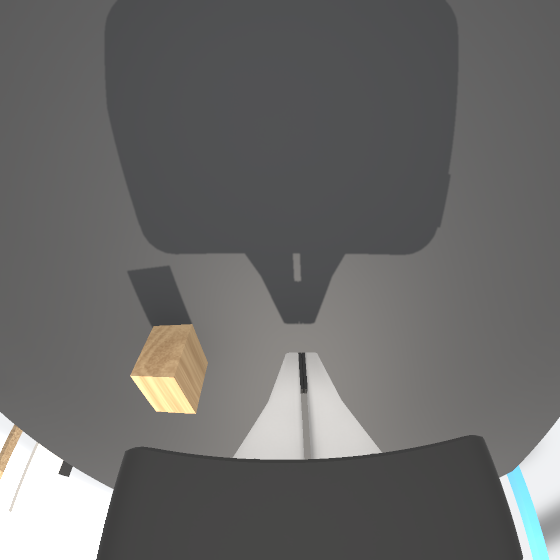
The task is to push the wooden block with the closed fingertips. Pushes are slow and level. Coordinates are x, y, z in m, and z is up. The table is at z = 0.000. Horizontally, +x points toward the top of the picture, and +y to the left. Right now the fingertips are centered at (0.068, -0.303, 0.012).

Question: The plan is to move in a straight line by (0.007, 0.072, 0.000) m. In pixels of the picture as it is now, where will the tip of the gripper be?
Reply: (158, 340)

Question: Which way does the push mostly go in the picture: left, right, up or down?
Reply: left

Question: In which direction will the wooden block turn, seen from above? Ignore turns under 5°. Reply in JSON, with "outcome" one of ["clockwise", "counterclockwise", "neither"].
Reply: {"outcome": "counterclockwise"}
